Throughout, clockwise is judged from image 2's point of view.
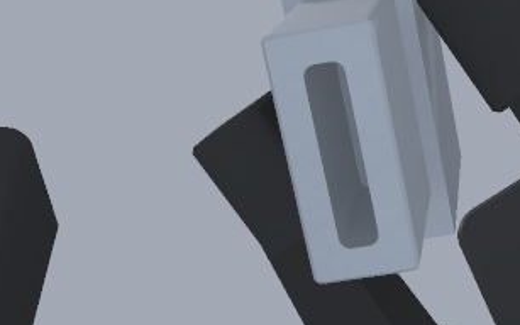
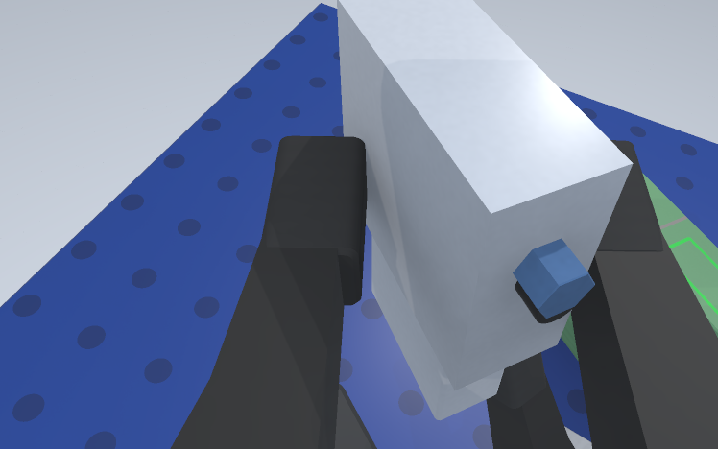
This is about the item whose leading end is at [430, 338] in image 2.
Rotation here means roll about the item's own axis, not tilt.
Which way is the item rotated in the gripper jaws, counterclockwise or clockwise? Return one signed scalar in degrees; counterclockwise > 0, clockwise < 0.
+25
